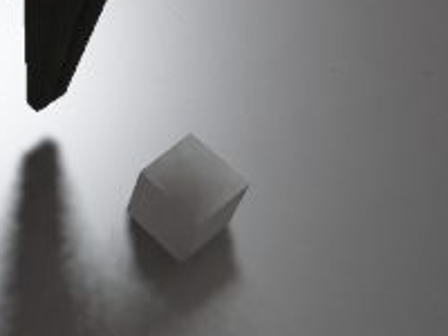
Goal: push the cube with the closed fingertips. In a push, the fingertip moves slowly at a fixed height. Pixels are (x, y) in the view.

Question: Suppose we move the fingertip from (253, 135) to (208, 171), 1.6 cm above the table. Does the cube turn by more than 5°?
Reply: No.
